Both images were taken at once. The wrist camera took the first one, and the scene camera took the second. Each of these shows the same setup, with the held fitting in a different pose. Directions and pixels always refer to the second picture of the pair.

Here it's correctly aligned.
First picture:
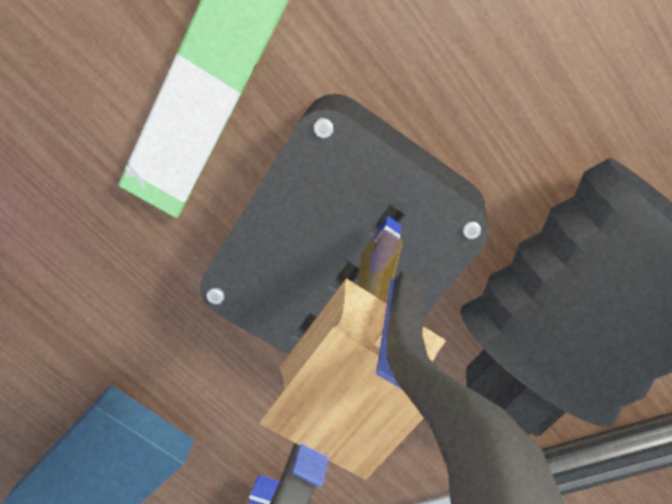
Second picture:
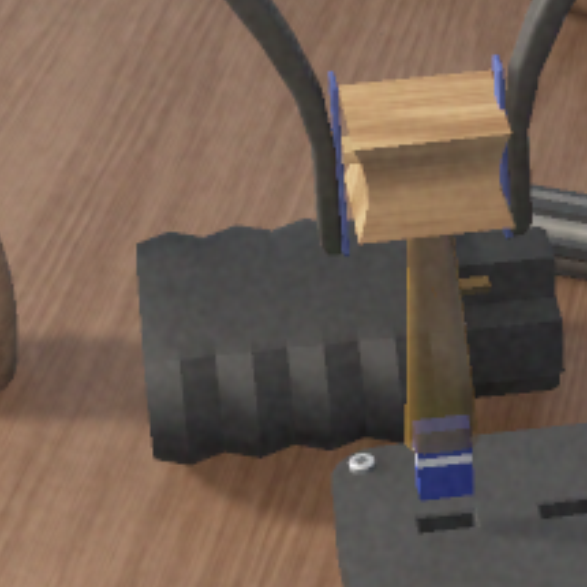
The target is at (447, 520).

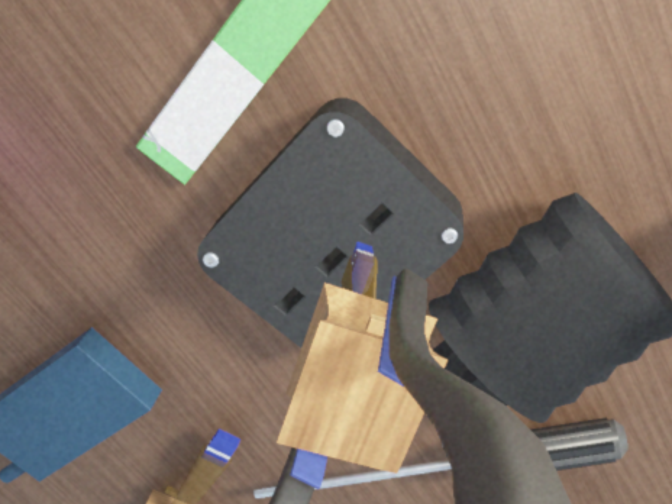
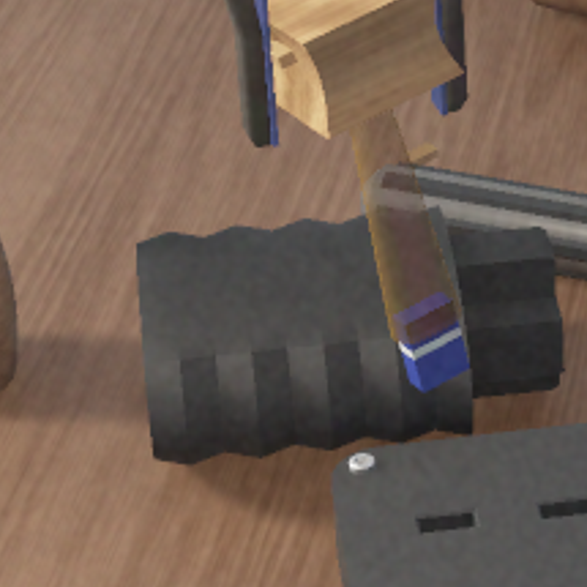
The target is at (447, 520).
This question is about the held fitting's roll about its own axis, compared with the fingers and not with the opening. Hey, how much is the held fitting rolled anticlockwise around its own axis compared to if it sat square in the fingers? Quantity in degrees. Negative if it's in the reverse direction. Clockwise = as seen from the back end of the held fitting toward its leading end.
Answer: 14

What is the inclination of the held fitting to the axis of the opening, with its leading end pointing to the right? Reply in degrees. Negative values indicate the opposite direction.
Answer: 10

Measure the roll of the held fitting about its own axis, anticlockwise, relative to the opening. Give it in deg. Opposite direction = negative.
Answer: 23

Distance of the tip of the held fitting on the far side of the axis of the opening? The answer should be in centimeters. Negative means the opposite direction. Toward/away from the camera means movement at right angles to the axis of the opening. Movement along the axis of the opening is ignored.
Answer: -0.23

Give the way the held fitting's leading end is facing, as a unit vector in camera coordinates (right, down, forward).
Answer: [0.21, 0.85, 0.48]

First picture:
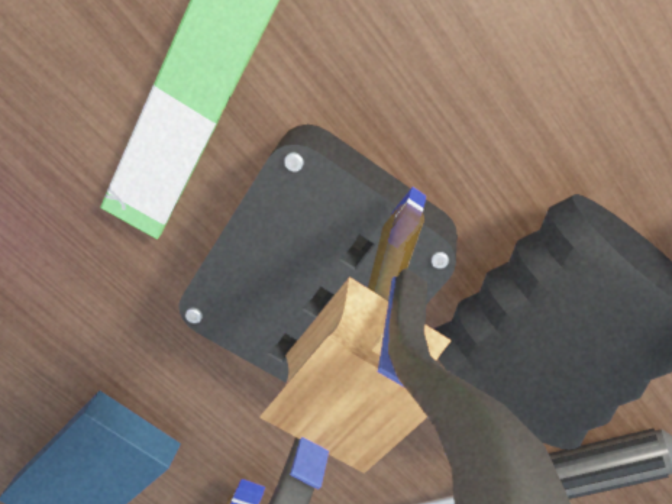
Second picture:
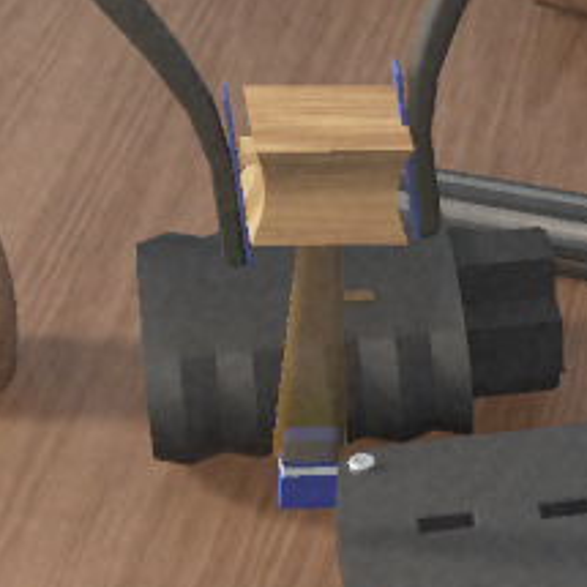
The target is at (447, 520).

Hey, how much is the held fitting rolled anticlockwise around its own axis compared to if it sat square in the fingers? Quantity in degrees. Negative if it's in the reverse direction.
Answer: 0

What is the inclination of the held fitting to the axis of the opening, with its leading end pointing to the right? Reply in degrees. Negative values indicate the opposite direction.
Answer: -7

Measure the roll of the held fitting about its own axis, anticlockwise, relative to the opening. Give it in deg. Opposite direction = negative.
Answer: 0

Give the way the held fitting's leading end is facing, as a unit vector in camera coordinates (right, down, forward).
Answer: [-0.07, 0.89, 0.46]

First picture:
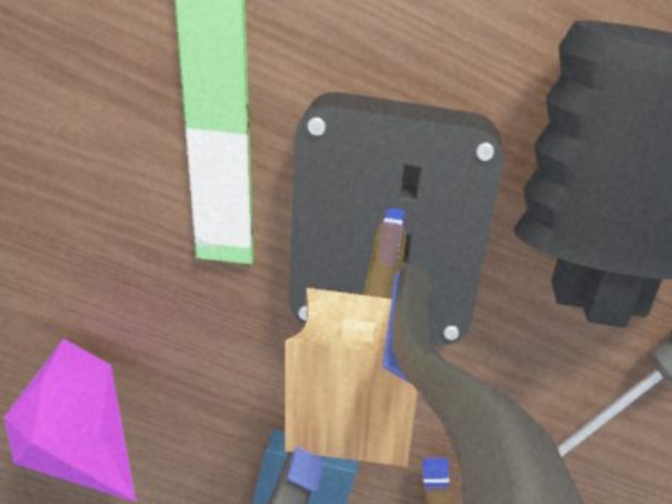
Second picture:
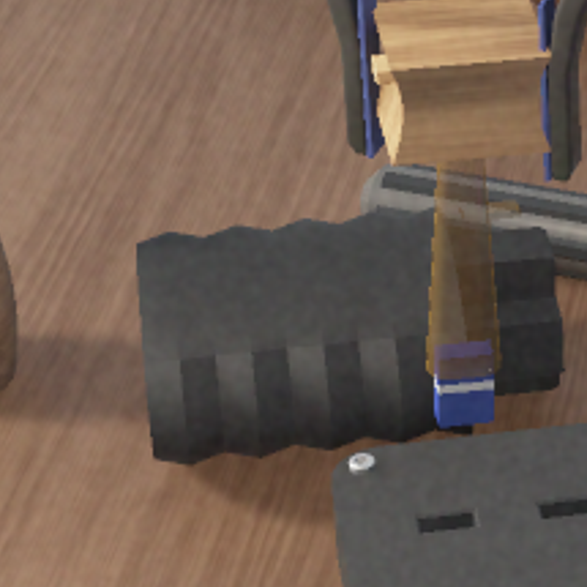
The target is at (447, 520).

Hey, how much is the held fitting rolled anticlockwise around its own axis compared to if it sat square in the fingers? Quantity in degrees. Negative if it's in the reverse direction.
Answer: 29

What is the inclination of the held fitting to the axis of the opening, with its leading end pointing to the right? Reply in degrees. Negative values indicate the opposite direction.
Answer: -2

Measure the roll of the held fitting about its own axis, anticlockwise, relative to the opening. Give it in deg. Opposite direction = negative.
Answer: 1

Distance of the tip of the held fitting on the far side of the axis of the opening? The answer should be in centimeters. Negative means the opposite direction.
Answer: -0.20

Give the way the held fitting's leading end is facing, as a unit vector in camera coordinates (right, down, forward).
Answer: [0.01, 0.87, 0.50]

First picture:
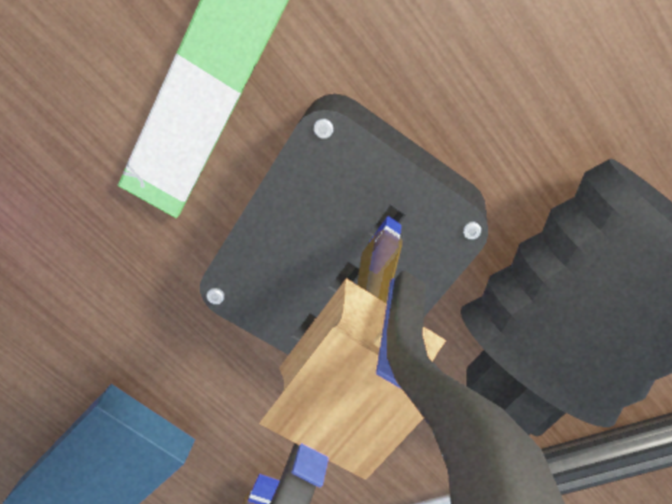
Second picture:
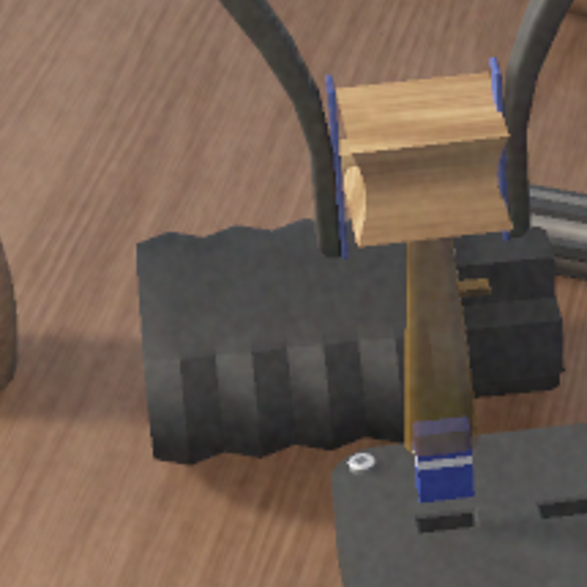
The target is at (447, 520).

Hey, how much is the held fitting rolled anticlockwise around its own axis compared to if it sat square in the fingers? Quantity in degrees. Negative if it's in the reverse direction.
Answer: 0

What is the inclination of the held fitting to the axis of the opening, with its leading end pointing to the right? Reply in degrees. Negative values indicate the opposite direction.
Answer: 0

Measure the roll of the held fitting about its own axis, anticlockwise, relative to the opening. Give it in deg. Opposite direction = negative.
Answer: 0

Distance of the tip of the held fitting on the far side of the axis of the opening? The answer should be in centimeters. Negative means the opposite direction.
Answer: 0.00

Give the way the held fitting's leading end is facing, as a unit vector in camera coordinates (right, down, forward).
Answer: [0.05, 0.88, 0.47]
